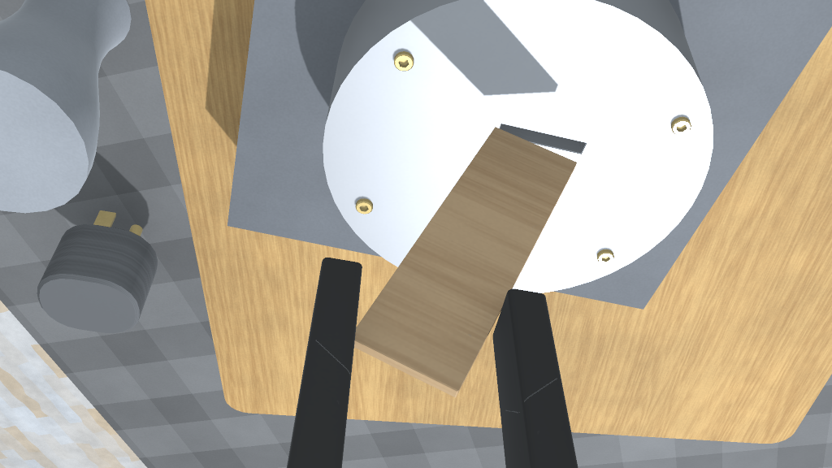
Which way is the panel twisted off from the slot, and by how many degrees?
Counterclockwise, 2°

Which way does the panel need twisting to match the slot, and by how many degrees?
Clockwise, 2°

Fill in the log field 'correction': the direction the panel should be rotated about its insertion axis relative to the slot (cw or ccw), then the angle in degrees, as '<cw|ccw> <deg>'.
cw 2

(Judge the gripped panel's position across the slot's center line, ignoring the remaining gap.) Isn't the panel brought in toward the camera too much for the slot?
Yes

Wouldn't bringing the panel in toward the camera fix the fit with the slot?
No

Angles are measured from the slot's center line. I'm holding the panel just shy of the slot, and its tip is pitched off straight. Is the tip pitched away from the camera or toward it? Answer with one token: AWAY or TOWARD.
AWAY

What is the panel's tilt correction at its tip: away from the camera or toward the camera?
The tip needs 9° toward the camera.

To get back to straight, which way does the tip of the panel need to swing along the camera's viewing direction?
Toward the camera

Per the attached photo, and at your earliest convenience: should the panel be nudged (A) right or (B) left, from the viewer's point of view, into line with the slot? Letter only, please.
A

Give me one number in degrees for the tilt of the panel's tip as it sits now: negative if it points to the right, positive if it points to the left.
-20°

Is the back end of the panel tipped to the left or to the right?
left
